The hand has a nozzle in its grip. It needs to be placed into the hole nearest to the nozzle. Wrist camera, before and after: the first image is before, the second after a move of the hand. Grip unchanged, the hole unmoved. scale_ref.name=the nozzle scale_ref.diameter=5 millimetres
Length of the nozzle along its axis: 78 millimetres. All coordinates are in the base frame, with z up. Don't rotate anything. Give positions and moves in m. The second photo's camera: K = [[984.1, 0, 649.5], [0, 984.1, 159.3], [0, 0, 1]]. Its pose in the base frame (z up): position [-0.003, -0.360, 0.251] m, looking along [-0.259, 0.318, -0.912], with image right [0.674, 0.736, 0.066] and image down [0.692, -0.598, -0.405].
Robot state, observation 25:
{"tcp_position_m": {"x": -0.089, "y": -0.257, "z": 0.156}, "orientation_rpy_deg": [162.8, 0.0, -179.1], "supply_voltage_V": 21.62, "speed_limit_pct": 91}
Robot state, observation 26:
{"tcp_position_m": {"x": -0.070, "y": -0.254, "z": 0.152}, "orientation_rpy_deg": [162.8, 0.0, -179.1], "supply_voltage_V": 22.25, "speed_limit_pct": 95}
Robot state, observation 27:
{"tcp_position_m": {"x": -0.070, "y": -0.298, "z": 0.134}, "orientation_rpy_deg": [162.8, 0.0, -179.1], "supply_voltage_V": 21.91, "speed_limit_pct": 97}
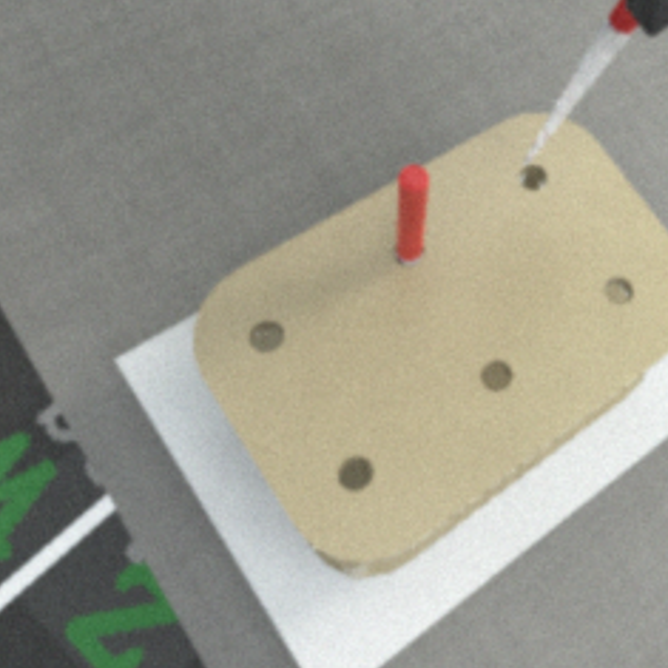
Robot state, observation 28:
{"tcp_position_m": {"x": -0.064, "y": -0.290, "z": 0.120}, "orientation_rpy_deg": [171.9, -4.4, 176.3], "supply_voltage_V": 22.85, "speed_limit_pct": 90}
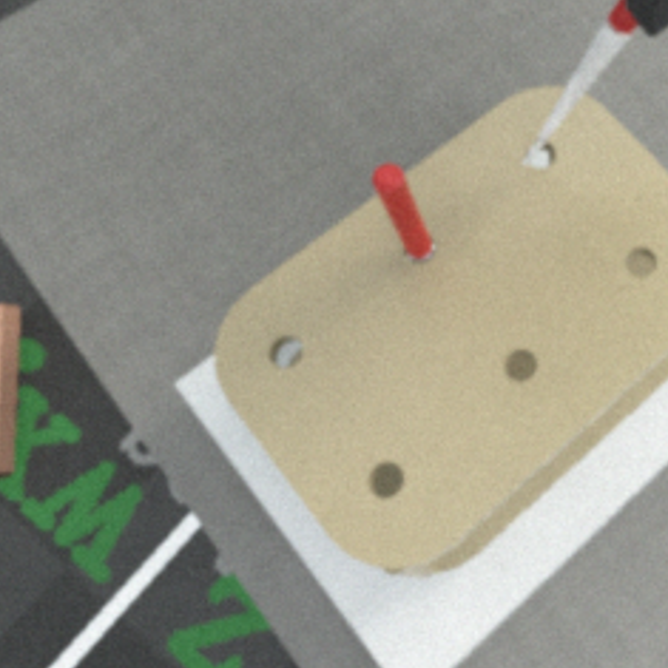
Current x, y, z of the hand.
{"x": -0.064, "y": -0.290, "z": 0.120}

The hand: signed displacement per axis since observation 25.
{"x": 0.025, "y": -0.033, "z": -0.036}

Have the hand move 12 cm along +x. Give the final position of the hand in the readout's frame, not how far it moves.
{"x": 0.056, "y": -0.290, "z": 0.120}
